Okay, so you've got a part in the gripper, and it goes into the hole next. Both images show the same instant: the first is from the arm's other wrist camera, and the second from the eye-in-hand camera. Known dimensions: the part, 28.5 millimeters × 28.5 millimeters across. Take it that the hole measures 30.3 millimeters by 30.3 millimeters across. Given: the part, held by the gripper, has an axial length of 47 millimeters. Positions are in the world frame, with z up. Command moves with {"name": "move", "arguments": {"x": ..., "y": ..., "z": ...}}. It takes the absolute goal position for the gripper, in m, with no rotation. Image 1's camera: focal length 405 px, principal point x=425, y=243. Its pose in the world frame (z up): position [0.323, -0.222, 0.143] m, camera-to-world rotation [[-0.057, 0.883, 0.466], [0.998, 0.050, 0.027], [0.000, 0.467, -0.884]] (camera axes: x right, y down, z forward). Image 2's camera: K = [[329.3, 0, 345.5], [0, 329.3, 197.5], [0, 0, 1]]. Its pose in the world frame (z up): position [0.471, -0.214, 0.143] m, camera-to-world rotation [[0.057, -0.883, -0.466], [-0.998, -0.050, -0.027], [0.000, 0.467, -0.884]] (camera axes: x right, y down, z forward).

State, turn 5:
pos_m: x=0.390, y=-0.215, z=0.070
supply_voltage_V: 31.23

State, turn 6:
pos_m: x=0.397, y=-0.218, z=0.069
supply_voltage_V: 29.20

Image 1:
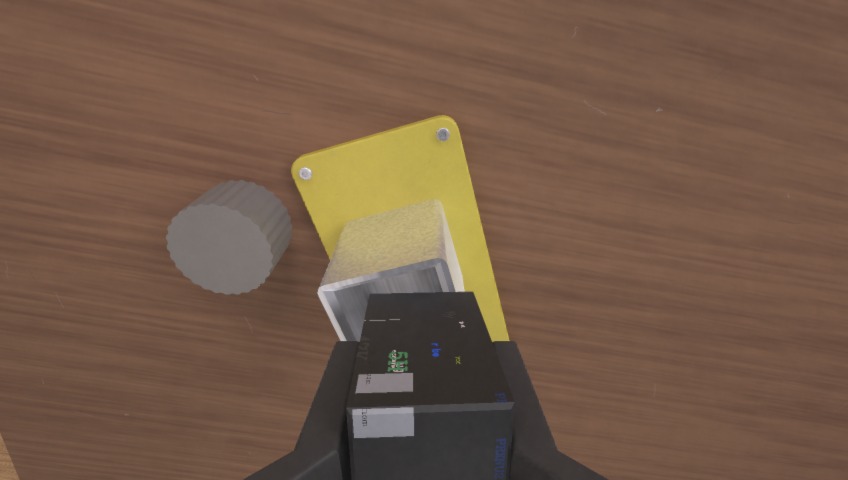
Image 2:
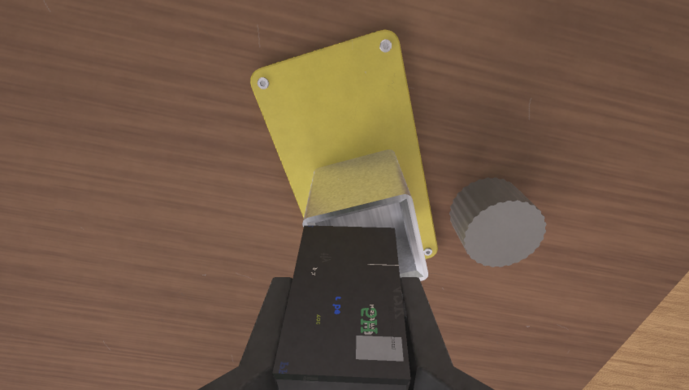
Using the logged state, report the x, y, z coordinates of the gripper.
x=0.397, y=-0.218, z=0.069

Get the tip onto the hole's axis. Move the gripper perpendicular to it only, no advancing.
{"name": "move", "arguments": {"x": 0.396, "y": -0.225, "z": 0.069}}

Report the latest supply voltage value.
29.20 V

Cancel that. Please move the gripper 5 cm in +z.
{"name": "move", "arguments": {"x": 0.397, "y": -0.218, "z": 0.119}}
